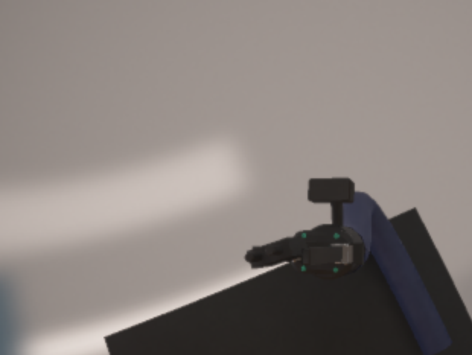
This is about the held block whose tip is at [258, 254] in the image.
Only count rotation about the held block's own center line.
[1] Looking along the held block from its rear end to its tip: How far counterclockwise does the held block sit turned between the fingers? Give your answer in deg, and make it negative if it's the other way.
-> -19
